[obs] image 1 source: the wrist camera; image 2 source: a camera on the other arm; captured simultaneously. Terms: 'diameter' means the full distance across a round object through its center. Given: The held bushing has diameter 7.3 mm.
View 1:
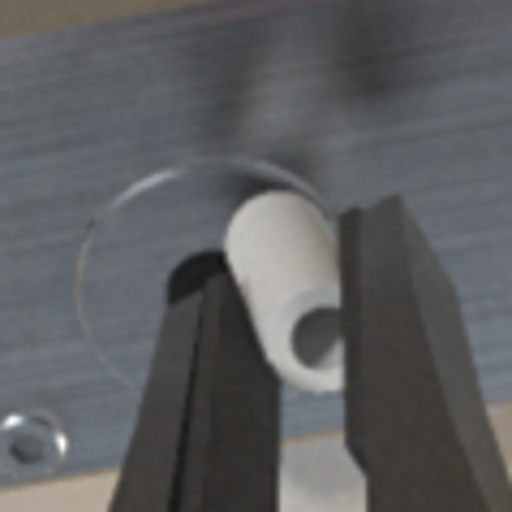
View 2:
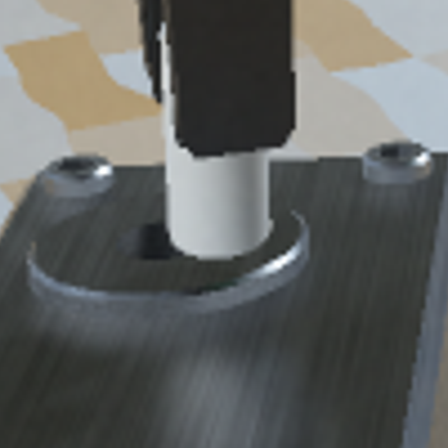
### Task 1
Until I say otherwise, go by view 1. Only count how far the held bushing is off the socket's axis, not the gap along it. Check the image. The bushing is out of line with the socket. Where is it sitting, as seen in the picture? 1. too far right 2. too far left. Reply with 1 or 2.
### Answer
1
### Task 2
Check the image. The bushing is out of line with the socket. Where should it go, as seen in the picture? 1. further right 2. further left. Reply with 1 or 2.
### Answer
2
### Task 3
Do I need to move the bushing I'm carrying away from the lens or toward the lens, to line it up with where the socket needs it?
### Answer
I need to move it away from the lens.
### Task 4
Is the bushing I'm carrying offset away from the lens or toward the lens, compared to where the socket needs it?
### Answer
It's offset toward the lens.
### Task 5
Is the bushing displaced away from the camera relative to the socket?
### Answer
No
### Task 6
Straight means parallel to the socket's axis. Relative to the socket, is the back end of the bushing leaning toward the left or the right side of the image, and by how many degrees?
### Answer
Toward the right side, 10 degrees
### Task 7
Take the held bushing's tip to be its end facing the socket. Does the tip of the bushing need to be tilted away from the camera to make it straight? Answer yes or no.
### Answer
no
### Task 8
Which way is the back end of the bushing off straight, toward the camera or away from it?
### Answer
Toward the camera, by 7°.
